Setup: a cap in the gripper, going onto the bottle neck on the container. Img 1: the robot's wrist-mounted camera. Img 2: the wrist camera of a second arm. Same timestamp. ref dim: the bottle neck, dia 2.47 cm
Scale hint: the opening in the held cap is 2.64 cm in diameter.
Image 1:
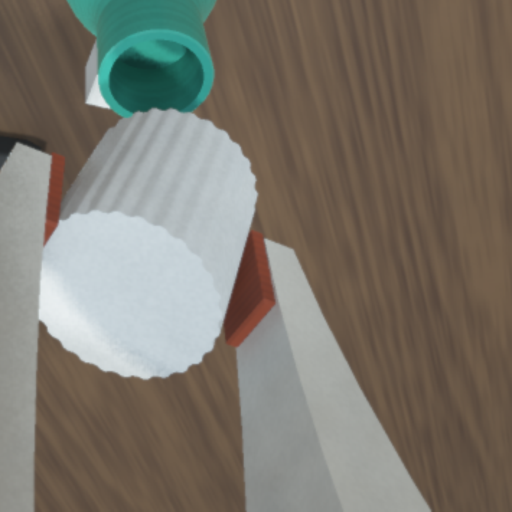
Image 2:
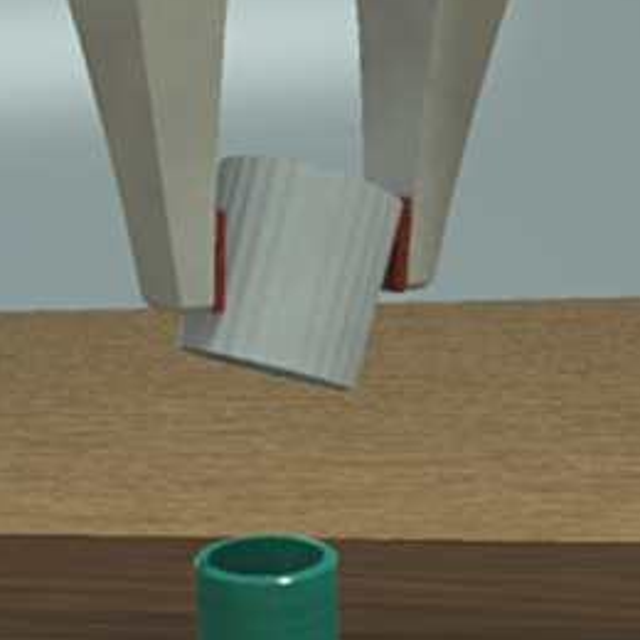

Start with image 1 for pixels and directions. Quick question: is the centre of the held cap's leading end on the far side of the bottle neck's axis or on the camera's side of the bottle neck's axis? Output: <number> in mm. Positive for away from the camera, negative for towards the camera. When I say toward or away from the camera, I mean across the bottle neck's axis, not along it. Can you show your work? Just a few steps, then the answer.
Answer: Image 1: leading end at (173, 183), bottle neck at (156, 79)
Image 2: leading end at (264, 368), bottle neck at (265, 556)
Let g be the gap along the axis, d the offset away from image 1's camera, and s the offset to the right in image 1
s ≈ 0.6 mm
In image 1 it looks 18.6 mm out along the axis: 0.59 g + 0.81 d = 18.6
In image 2 it looks 30.5 mm out along the axis: 0.94 g + 0.11 d - 0.32 s = 30.5
Solving: g = 32.8 mm, d = -0.9 mm
Final answer: -0.9
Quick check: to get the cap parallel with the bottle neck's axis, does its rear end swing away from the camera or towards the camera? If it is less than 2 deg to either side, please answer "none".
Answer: away
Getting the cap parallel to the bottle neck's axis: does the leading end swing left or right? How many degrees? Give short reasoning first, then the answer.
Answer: Leading end at (173, 183)
20 mm back along its center line: (140, 254)
If it were straight, that would be at (185, 271)
The difference has a component of 41.8 px left
At about 6.4 px/mm, that's 41.8 / 6.4 = 6.5 mm
Its rear end leans asin(6.5 / 20) = 19° that way, so its leading end points right
Final answer: 19 deg left
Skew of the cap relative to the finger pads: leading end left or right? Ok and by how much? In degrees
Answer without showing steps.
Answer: 19 deg right
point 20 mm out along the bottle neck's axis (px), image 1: (164, 141)
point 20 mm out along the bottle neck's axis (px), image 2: (262, 443)
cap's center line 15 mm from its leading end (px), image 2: (287, 277)
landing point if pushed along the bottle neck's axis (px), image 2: (269, 557)
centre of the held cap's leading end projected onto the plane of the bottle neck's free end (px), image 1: (158, 75)
